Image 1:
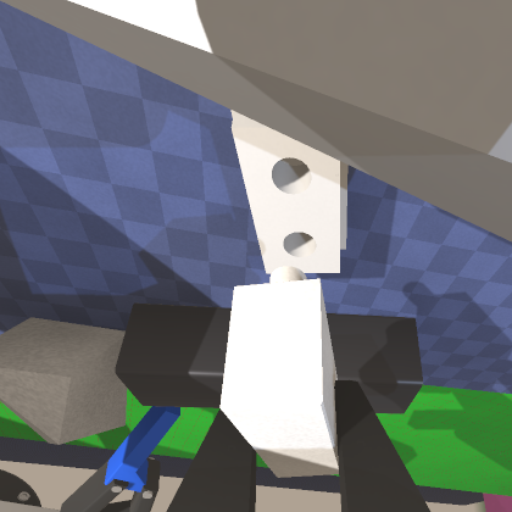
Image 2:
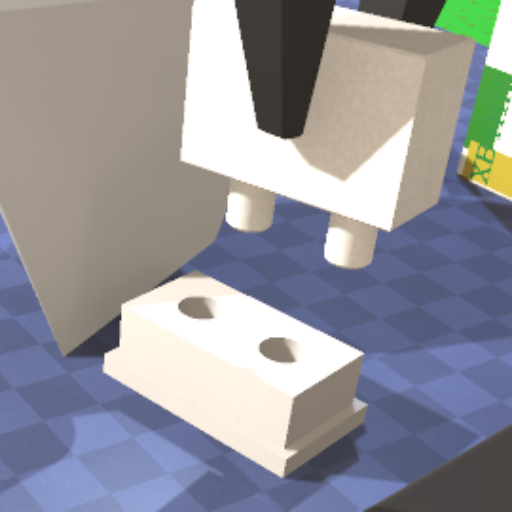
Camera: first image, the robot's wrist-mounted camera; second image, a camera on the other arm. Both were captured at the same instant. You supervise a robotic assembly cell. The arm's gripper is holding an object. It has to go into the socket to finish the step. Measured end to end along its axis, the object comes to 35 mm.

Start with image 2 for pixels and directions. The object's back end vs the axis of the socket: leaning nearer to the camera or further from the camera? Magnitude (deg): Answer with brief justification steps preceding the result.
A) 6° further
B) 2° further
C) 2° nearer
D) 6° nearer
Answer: If it were straight, the object would be seen about 65° from end-on
It's seen about 67° from end-on
Its back end leans 67 - 65 = 2° further from the camera, so its leading end points nearer to the camera
=> B
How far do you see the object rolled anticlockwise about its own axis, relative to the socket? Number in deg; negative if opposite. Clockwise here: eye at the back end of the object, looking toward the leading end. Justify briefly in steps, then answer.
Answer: Across its leading end, its midline runs from [230, 218] to [367, 267]
Matched to the socket, that would run from [234, 216] to [363, 269]
So it's rolled about 4° anticlockwise
=> 4
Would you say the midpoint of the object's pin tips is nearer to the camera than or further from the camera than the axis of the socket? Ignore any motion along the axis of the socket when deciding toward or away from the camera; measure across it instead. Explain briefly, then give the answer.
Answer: Image 2: leading end at [296, 242], socket at [240, 328]
Image 1: leading end at [296, 306], socket at [296, 214]
Let g be the gap along the axis, d the offset away from image 2's camera, and s the offset to the right in image 2
s ≈ 7.3 mm
In image 2 it looks 15.1 mm out along the axis: 0.86 g + 0.5 d - 0.01 s = 15.1
In image 1 it looks 19.8 mm out along the axis: 0.65 g - 0.52 d + 0.56 s = 19.8
Solving: g = 20.4 mm, d = -4.7 mm
=> nearer
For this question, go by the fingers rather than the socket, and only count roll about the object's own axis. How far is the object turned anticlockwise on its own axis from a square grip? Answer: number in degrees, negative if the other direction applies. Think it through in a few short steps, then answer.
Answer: Across its leading end, its midline runs from [230, 218] to [367, 267]
Square in the fingers, that would run from [239, 215] to [359, 271]
So it's rolled about 9° anticlockwise
=> 9
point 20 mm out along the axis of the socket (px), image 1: [292, 279]
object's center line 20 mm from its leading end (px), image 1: [295, 382]
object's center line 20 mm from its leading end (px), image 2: [315, 119]
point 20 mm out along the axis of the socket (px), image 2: [254, 225]
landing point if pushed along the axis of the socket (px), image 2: [278, 347]
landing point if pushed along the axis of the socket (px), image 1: [299, 242]
